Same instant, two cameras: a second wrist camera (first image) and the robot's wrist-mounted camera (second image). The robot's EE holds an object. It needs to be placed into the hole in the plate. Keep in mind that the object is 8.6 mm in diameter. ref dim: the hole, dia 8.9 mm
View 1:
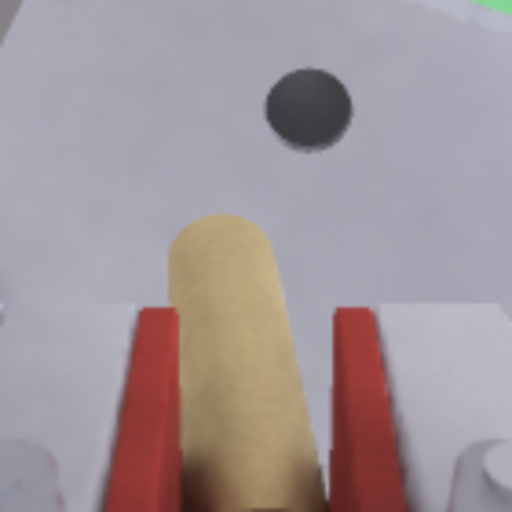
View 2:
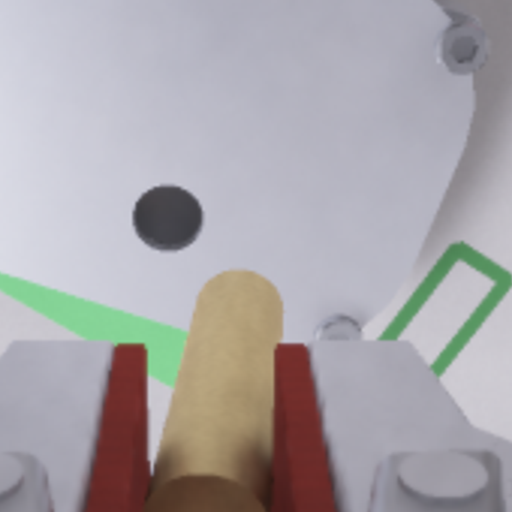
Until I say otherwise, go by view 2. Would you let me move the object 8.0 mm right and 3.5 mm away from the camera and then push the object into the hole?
Not yet. That move goes the wrong way. Tilt the object's tail end 5° right and 4° away from the camera, pivoting on its leading end. Move the object 8.0 mm left and 3.5 mm away from the camera. Then slide it straight in.
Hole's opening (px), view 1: [308, 110]
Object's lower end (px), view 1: [221, 263]
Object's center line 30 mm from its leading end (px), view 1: [250, 479]
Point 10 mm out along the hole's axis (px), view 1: [312, 139]
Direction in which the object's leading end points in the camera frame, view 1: [-0.08, -0.36, 0.93]
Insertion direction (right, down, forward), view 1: [0.00, -0.30, 0.96]
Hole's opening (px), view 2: [167, 218]
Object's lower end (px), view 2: [239, 310]
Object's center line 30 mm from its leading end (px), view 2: [215, 464]
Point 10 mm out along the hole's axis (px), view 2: [164, 249]
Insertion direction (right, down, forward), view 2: [0.00, -0.35, 0.94]
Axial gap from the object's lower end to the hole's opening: 33.1 mm
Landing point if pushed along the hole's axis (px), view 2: [233, 194]
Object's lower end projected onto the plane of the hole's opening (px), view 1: [228, 141]
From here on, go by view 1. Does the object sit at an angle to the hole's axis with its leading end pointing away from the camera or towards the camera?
Towards
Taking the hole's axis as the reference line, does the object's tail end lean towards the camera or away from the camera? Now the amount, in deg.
Away, 4°
